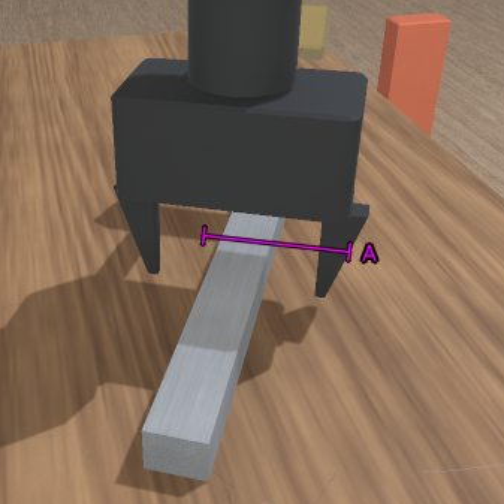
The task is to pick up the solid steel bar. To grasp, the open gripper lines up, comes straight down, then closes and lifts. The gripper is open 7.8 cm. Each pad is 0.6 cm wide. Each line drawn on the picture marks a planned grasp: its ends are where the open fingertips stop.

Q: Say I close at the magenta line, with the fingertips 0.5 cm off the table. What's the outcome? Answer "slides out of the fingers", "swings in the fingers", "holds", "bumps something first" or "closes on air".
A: swings in the fingers
